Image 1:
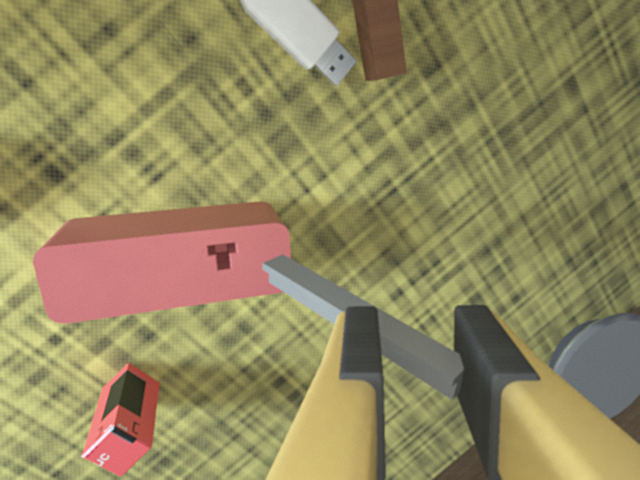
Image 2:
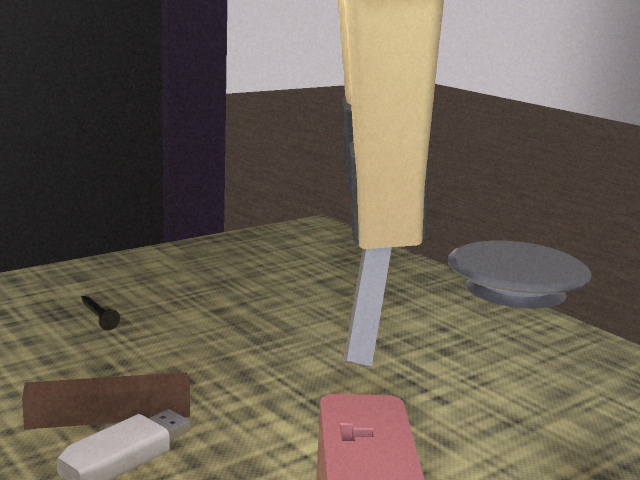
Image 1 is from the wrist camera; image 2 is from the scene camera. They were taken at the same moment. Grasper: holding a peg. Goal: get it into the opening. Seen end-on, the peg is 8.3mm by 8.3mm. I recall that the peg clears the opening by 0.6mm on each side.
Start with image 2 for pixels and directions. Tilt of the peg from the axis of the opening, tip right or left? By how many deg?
Left, 6°
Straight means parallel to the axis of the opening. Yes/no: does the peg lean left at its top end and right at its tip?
no
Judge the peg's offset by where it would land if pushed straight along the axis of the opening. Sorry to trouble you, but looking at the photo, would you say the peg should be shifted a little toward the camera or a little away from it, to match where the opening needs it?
toward
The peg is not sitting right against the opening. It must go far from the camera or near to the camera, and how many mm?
Near to the camera, by 15 mm.
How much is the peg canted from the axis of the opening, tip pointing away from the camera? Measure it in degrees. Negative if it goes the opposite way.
-32
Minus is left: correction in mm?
1 mm
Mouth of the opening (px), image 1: (223, 257)
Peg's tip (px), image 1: (272, 269)
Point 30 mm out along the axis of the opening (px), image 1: (229, 294)
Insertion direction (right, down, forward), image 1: [-0.26, -0.31, 0.91]
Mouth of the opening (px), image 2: (357, 432)
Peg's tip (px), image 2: (357, 364)
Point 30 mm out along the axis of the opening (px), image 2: (363, 340)
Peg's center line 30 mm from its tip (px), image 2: (373, 270)
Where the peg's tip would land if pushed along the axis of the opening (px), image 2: (354, 407)
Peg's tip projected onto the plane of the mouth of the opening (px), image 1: (265, 253)
